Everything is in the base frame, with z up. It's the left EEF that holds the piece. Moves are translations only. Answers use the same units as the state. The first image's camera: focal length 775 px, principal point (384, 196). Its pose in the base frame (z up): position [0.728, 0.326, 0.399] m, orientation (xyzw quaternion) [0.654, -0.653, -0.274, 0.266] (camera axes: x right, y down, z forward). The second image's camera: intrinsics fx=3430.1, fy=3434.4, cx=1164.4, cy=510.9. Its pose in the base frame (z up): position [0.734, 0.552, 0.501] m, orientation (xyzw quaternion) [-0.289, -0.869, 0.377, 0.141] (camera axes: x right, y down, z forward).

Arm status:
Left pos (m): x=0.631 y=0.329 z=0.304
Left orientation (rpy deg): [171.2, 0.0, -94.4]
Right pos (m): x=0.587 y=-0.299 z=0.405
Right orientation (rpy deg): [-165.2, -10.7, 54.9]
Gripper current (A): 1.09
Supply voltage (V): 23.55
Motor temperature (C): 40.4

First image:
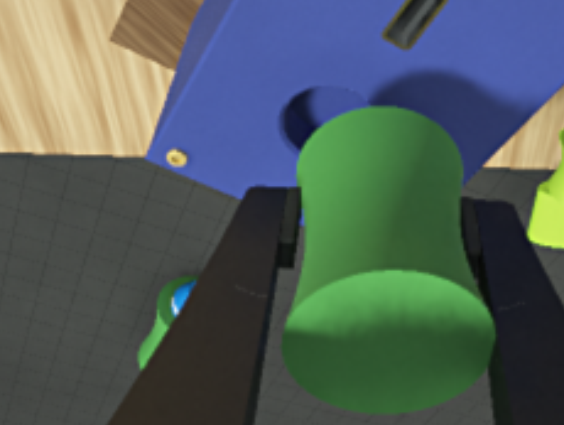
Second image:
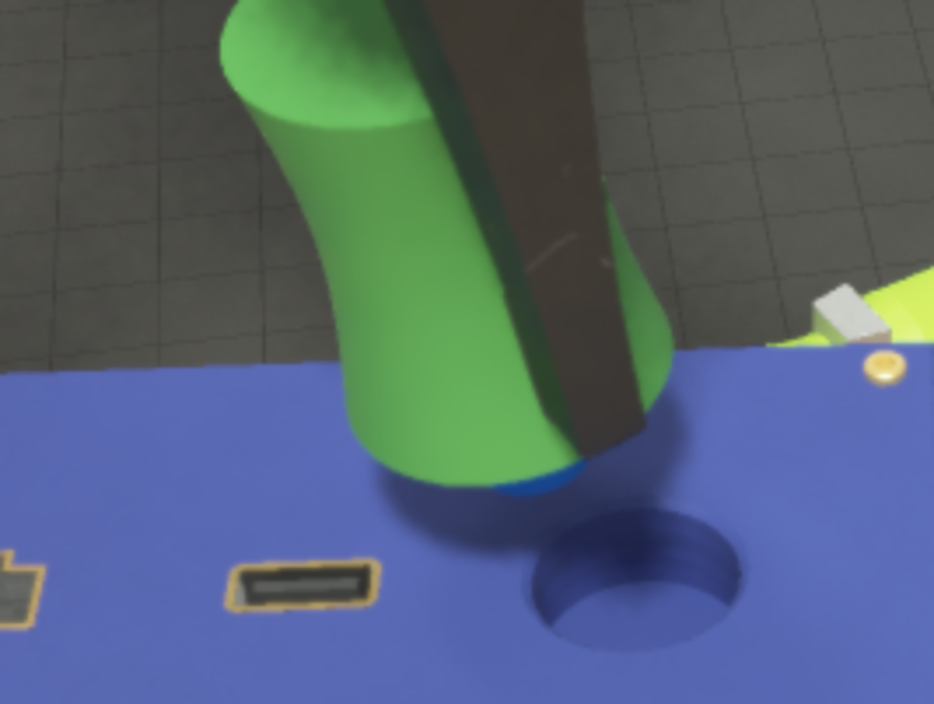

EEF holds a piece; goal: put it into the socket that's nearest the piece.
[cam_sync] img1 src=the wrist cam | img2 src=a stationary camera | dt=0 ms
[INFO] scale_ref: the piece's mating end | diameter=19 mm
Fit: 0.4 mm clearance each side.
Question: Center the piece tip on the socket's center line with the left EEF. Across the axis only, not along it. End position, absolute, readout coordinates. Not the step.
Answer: x=0.627 y=0.339 z=0.304
